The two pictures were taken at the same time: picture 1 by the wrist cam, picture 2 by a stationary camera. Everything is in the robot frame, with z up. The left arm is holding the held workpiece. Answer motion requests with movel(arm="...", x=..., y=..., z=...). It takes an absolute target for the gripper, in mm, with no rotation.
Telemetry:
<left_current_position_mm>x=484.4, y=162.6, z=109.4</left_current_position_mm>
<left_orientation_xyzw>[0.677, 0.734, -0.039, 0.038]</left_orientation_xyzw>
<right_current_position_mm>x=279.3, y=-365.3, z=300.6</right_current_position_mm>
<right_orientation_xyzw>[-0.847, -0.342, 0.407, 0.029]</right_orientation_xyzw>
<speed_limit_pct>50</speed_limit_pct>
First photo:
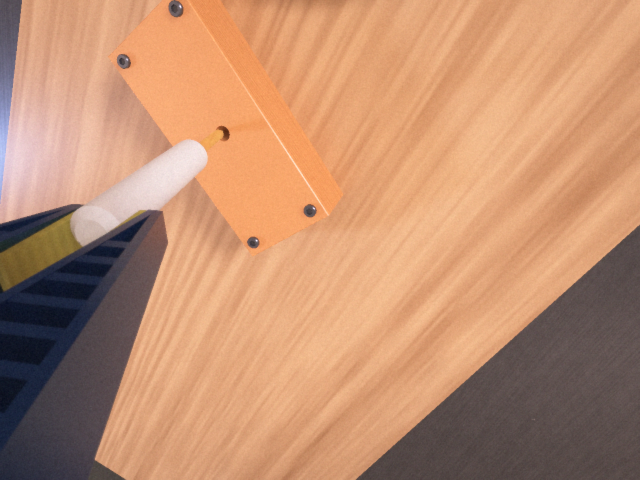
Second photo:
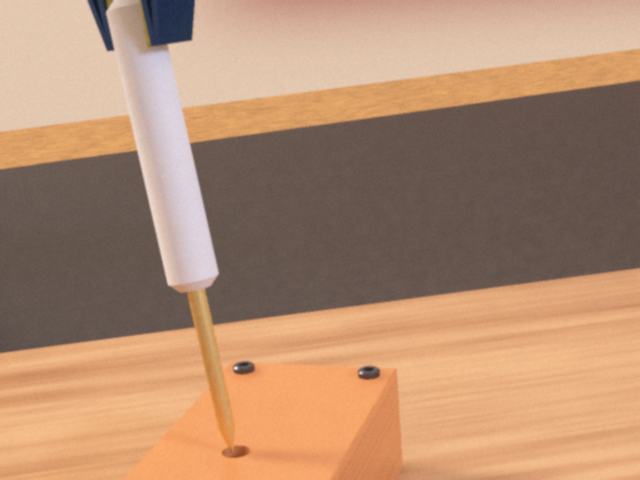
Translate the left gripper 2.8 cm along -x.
movel(arm="left", x=456.4, y=162.6, z=109.4)
